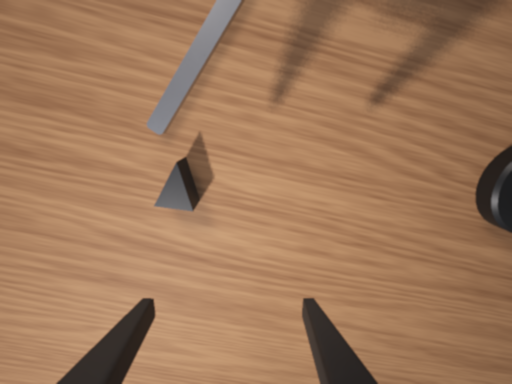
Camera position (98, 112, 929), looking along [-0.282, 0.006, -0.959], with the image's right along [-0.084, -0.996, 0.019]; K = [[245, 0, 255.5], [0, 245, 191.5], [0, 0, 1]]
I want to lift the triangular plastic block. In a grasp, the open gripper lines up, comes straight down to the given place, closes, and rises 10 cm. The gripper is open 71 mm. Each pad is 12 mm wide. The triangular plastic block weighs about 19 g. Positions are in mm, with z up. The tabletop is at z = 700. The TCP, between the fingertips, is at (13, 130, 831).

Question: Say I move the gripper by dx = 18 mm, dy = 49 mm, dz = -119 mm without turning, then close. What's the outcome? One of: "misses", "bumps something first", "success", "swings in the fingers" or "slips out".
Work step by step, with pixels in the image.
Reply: Open fingertips: (146, 201) and (223, 201)
Their height above the table: 11 mm
Way in: clear.
The fingers overlap it by 20 mm from their tips.
Width at the pads: 32 mm
Once gripped, the pads press on it head-on.
Weight: about 19 g
Center of mass: (179, 188), 12 mm horizontally from the middle of where it's gripped
The pads can hold that.
Answer: success
